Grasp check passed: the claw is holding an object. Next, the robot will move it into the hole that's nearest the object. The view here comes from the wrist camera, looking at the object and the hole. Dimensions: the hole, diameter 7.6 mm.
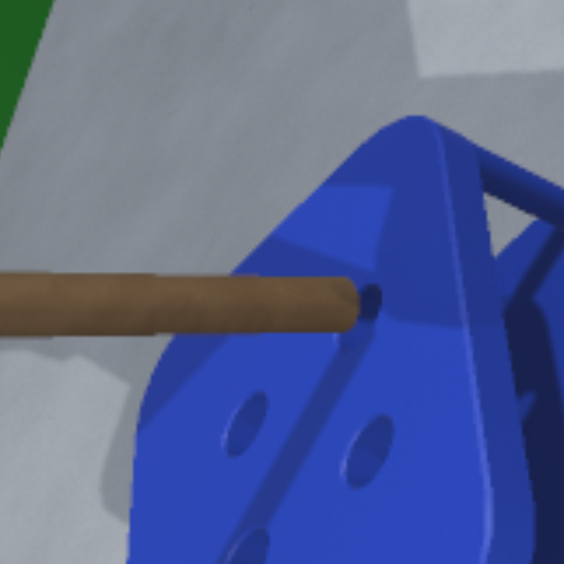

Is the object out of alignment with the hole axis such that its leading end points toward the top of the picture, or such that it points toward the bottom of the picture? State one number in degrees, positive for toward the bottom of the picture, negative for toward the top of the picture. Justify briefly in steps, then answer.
Leading end at [344, 304]
20 mm back along its center line: [114, 304]
If it were straight, that would be at [133, 226]
The difference has a component of 80.8 px toward the bottom of the picture
At about 11.04 px/mm, that's 80.8 / 11.04 = 7.3 mm
Its tail end leans asin(7.3 / 20) = 21° that way, so its leading end points toward the top of the picture
Final answer: -21
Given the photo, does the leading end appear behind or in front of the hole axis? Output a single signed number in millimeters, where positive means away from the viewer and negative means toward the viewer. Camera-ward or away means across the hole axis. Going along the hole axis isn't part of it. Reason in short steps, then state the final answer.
Leading end at [344, 304], hole at [357, 317]
Gap along the axis ≈ 3.1 mm
Pushed straight in, it lands at [373, 315]
Its miss has a component of 12.7 px toward the viewer
Scale that way ≈ 4.32 px/mm
Offset = 12.7 / 4.32 = 2.9 mm
Final answer: -2.9
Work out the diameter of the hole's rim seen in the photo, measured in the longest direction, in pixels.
71 px
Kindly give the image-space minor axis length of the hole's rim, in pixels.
32 px
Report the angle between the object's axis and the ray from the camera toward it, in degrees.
65°
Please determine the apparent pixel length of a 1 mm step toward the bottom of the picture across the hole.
9.4
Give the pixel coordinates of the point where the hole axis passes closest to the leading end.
[329, 307]
